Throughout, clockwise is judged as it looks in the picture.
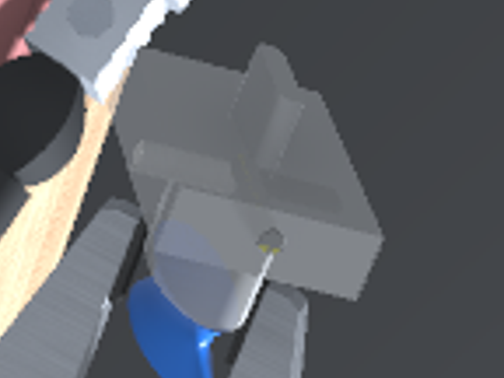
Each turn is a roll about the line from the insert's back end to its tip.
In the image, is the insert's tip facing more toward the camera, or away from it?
toward

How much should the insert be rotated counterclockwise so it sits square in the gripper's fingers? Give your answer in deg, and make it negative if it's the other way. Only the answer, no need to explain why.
-31
